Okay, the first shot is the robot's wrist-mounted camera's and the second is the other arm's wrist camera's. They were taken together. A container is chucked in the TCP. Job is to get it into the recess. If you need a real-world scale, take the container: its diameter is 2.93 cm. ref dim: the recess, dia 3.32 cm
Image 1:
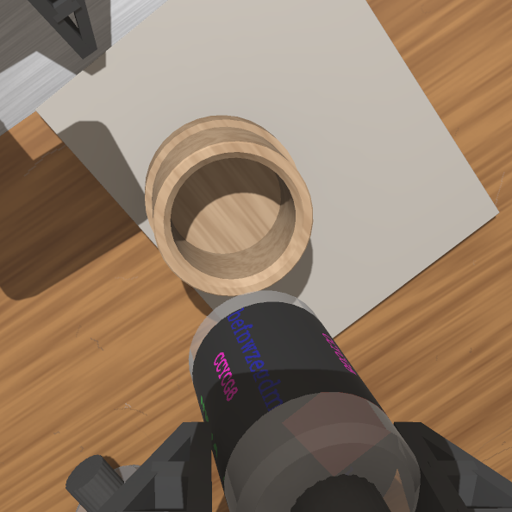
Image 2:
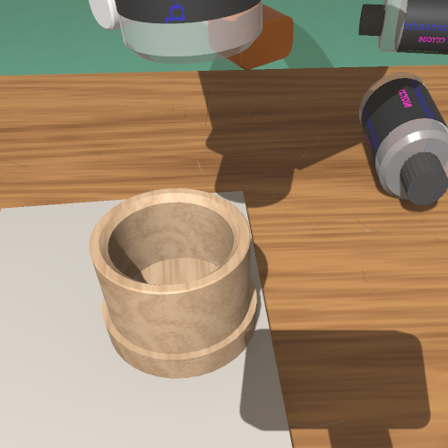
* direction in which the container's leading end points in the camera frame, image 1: [-0.24, -0.36, 0.90]
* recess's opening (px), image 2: (170, 235)
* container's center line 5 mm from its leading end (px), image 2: (191, 15)

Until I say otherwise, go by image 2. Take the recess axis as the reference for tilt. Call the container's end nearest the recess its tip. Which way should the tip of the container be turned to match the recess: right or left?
Left

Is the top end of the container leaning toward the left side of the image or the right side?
Left side
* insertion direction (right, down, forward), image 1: [-0.16, -0.33, 0.93]
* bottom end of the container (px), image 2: (194, 42)
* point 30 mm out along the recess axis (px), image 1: (251, 261)
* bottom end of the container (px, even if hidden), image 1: (255, 349)

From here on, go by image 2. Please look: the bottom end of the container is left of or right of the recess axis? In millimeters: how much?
10.5 mm right

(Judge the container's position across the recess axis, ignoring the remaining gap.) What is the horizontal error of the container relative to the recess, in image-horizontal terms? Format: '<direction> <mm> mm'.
right 10.5 mm
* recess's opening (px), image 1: (234, 222)

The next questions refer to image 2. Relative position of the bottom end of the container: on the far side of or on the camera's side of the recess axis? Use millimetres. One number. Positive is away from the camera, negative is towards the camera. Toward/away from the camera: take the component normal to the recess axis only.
12.0

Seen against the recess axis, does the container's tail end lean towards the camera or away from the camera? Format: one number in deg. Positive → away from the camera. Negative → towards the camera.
5

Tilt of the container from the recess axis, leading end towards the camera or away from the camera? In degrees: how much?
5 degrees towards
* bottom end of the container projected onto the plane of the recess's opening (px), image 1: (232, 279)
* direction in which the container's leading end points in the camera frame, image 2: [0.05, 0.67, 0.74]
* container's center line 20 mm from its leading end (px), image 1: (280, 402)
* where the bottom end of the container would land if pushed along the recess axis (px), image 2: (206, 203)

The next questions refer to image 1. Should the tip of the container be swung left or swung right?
It should be swung right.

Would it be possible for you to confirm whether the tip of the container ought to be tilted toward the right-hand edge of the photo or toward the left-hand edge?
It ought to be tilted toward the right-hand edge.

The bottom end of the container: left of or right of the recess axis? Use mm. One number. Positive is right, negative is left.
-6.0

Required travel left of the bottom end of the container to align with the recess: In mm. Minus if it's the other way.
-6.0
